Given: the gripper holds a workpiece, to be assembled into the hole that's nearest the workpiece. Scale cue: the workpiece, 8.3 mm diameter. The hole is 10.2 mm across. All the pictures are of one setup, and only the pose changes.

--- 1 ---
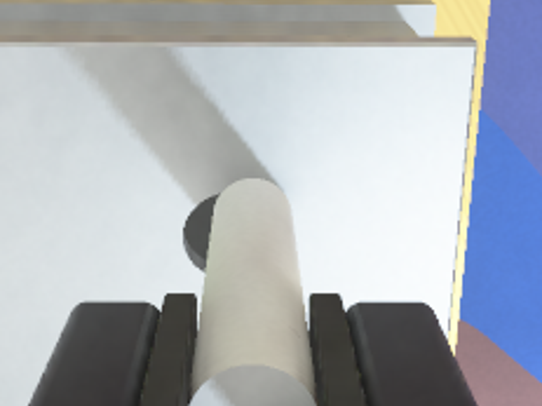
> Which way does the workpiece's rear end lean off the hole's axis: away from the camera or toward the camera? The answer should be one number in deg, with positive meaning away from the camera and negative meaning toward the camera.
-8
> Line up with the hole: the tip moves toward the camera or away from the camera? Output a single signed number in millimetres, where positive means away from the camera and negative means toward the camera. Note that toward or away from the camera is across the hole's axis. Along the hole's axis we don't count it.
2.4
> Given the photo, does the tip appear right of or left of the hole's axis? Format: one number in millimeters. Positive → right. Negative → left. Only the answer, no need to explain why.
2.5
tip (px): [252, 216]
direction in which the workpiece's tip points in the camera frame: [0.00, -0.22, 0.98]

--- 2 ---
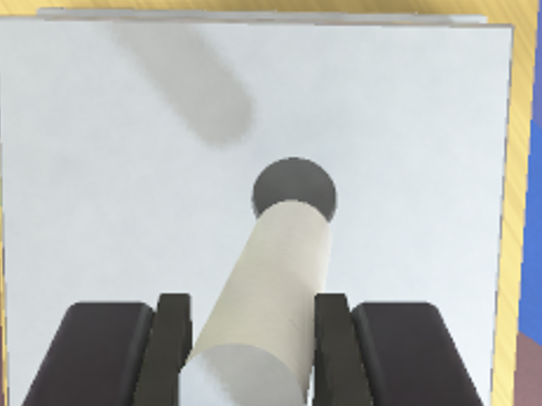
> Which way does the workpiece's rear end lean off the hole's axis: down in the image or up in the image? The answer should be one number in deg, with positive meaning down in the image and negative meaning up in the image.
-2
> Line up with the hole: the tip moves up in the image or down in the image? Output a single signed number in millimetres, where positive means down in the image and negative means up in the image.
-0.8
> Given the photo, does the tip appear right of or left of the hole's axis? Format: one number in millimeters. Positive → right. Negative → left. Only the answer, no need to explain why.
0.1
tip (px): [292, 239]
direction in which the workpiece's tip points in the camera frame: [0.12, -0.13, 0.98]

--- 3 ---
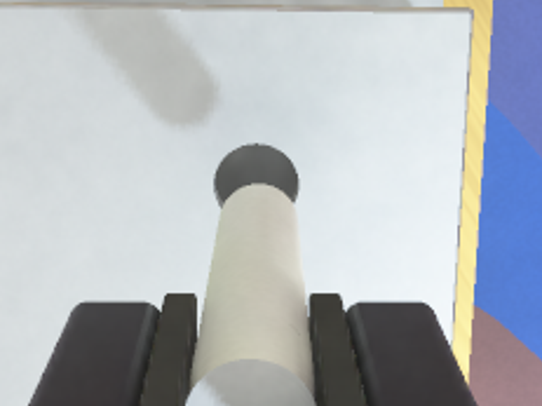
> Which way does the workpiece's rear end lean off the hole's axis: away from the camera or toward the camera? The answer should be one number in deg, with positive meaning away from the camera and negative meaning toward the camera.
-1
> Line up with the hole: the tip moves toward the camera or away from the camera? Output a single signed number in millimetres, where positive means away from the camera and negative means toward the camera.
0.0
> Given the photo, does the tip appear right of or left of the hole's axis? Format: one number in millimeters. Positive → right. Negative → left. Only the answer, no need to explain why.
0.2
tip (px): [258, 222]
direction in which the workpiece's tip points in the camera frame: [0.02, -0.19, 0.98]

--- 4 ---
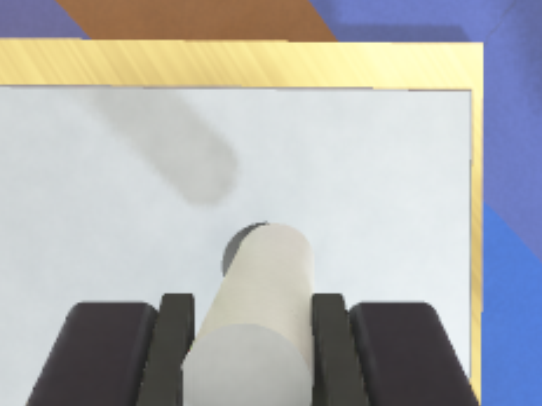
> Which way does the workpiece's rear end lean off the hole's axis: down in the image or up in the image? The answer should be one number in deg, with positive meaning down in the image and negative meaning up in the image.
3
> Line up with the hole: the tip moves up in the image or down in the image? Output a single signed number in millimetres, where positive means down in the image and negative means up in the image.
2.0
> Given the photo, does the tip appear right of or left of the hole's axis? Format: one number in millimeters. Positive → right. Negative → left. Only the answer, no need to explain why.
0.3
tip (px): [275, 262]
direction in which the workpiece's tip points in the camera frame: [0.07, -0.05, 1.00]

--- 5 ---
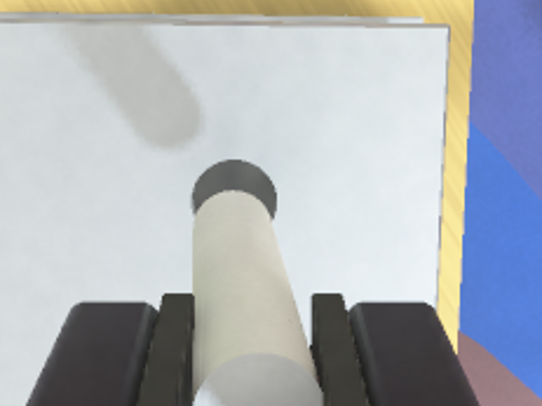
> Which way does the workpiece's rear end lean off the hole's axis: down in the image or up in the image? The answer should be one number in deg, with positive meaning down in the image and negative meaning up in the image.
0
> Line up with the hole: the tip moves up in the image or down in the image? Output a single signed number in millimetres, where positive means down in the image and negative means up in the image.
0.2
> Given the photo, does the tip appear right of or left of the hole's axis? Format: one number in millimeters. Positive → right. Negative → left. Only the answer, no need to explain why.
0.1
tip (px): [232, 229]
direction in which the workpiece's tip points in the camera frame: [-0.06, -0.17, 0.98]

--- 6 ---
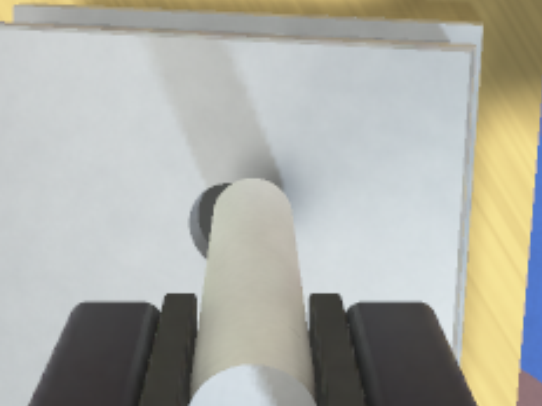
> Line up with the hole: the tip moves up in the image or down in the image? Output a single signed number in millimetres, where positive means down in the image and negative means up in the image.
2.9
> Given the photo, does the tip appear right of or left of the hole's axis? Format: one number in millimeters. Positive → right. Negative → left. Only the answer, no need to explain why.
3.4
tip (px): [252, 216]
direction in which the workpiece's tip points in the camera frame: [0.00, -0.22, 0.98]

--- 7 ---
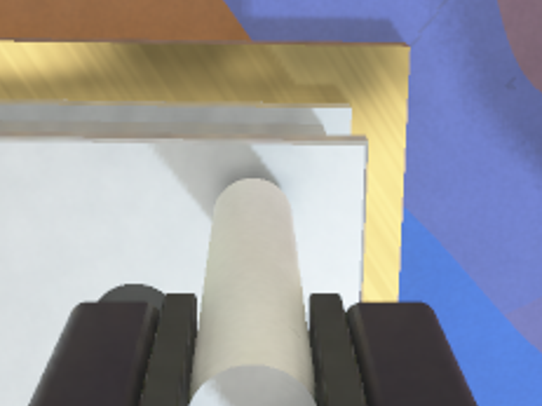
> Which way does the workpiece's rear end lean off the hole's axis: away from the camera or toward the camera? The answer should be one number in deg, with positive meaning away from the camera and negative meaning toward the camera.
0
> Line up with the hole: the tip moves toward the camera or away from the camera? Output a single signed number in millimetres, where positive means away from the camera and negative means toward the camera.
15.2
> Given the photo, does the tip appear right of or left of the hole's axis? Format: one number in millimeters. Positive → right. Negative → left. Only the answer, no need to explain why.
10.4
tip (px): [252, 216]
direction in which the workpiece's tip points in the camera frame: [0.00, -0.22, 0.98]

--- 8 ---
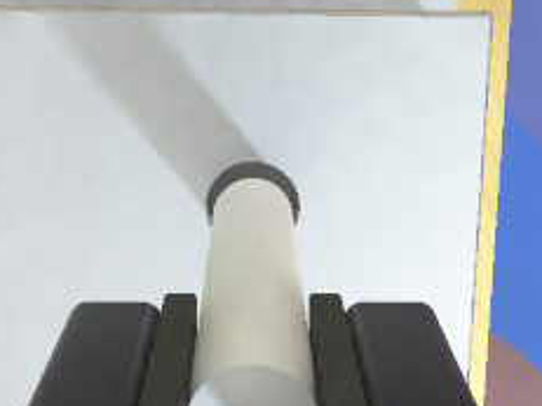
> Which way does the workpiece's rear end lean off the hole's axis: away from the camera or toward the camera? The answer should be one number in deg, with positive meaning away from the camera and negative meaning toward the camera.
0
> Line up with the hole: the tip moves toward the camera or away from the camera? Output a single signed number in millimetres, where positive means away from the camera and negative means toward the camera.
0.0
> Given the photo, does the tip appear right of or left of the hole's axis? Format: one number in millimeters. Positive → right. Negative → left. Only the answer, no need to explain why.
0.0
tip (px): [252, 216]
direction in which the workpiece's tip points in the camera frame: [0.00, -0.22, 0.98]
